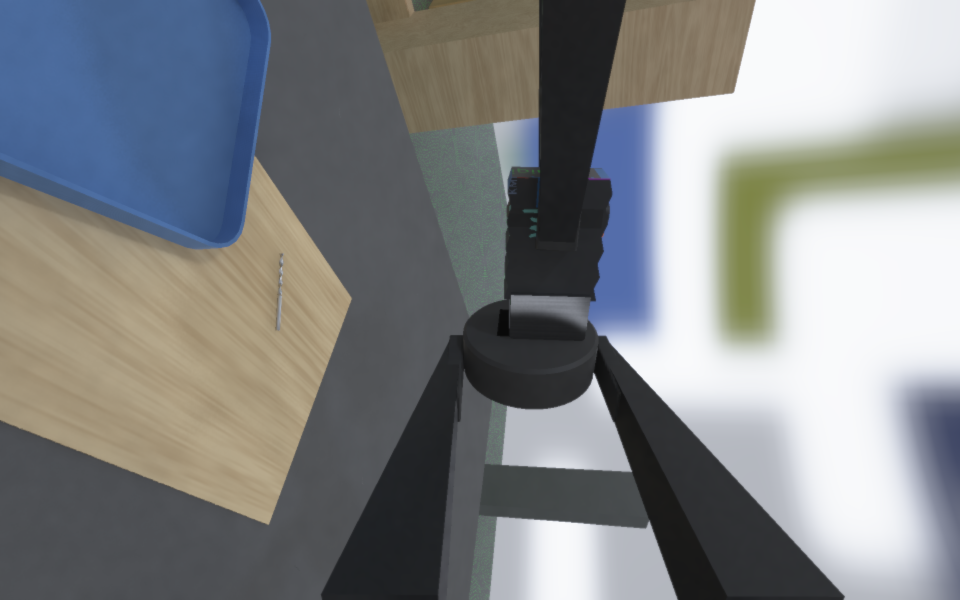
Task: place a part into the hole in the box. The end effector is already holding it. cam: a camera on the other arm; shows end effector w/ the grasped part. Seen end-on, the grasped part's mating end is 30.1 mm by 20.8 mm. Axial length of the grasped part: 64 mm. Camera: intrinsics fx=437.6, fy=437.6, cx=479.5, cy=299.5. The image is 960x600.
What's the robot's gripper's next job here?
Turn the part 3° clockwise, as seen from its tail end. Move the part 4.5 mm to the left and 1.9 mm further from the camera. Then push it straight in.
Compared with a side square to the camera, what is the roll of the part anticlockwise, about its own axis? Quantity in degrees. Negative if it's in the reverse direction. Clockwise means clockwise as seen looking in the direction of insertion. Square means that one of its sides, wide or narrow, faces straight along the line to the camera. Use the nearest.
7
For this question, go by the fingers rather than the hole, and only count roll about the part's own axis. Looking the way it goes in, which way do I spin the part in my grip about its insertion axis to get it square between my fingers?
Clockwise
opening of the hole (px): (534, 323)
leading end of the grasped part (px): (544, 326)
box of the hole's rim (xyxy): [496, 309, 573, 340]
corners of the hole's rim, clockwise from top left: (499, 309), (569, 312), (573, 340), (496, 336)
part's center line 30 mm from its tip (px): (550, 261)
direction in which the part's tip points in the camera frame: [0.00, 0.87, 0.50]
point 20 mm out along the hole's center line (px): (537, 282)
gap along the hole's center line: 0.2 mm
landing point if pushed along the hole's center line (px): (544, 326)
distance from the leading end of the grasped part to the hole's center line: 4.8 mm
